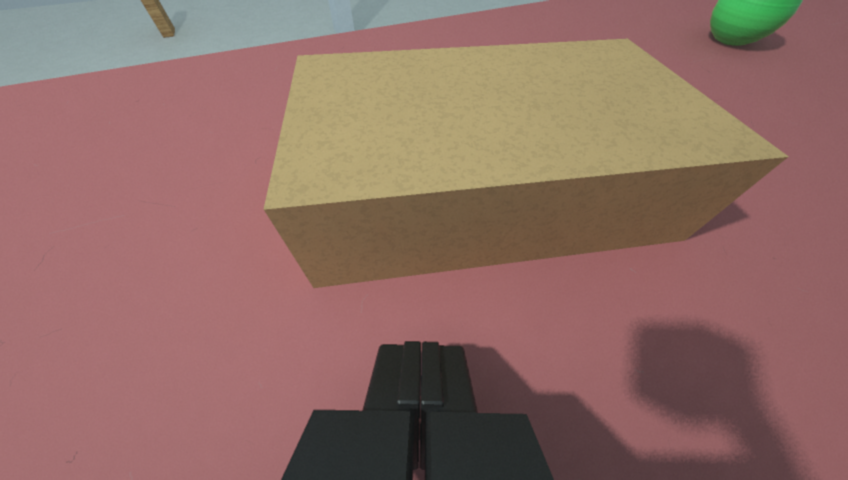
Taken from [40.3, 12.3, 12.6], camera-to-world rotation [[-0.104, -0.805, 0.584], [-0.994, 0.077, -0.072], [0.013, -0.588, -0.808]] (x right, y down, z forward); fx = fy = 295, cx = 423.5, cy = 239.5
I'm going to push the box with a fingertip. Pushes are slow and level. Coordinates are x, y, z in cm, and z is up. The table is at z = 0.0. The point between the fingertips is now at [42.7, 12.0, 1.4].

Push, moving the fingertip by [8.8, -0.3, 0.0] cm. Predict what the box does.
It slides, and turns clockwise by about 20° (seen from above).

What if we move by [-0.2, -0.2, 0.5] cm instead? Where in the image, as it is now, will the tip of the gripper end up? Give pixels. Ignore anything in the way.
[428, 370]

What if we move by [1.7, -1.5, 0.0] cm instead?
[453, 319]

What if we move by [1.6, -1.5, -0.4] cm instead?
[453, 324]

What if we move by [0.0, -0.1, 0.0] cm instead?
[424, 367]

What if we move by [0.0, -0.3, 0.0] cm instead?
[429, 367]
